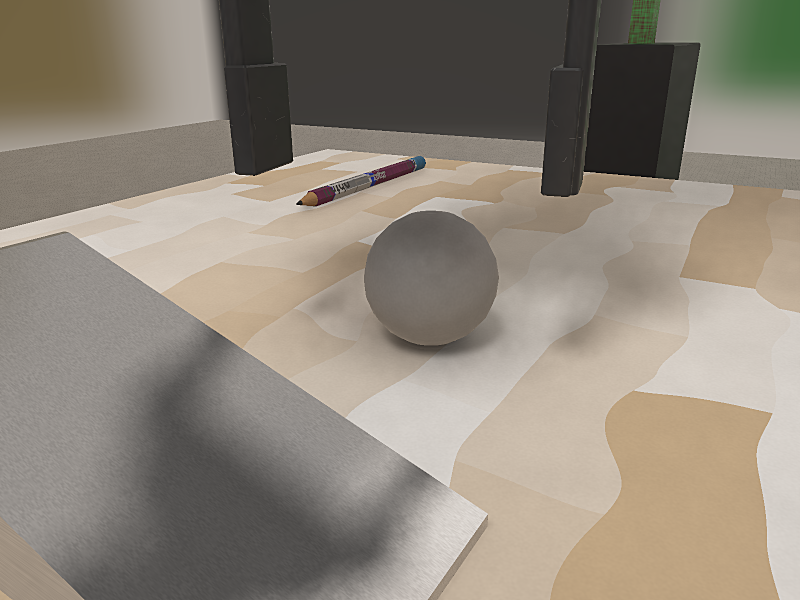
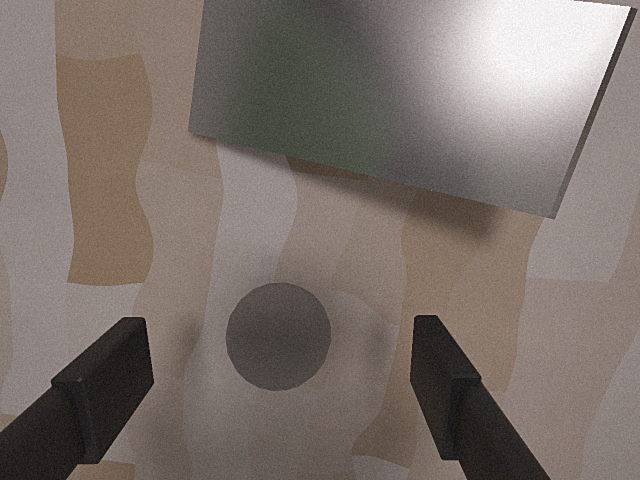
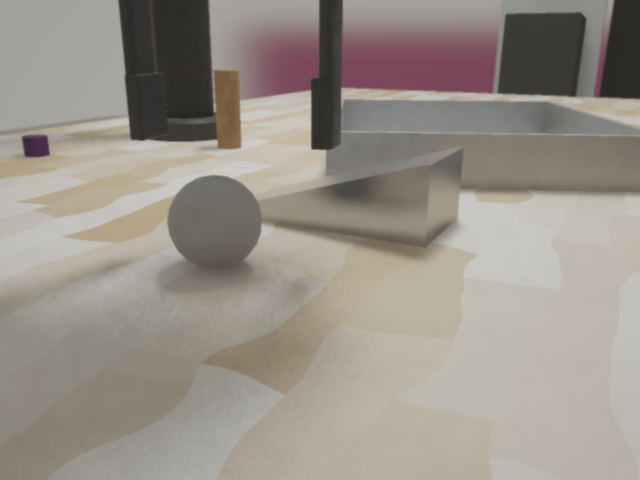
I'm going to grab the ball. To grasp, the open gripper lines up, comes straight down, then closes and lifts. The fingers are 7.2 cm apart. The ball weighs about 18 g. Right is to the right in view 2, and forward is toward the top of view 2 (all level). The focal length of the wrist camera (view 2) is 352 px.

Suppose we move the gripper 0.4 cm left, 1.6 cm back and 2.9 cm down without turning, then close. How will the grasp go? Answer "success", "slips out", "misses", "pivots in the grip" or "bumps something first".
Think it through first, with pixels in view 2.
Open fingertips: (181, 346) and (376, 345)
Their height above the table: 2.1 cm
Way in: clear.
The fingers overlap it by 1.7 cm from their tips.
Width at the pads: 3.7 cm
Once gripped, the pads press on it about 10° from head-on.
Weight: about 18 g
Center of mass: (279, 334), 0.3 cm horizontally from the middle of where it's gripped
The pads can hold that.
Answer: success

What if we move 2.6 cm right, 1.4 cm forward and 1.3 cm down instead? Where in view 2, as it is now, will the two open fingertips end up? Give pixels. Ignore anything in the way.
(249, 284) and (487, 283)

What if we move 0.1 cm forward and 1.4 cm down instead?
(170, 325) and (400, 323)

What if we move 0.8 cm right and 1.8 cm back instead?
(185, 406) and (433, 404)

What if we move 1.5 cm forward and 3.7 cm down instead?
(192, 257) and (387, 256)

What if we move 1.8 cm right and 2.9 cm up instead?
(173, 432) and (537, 428)
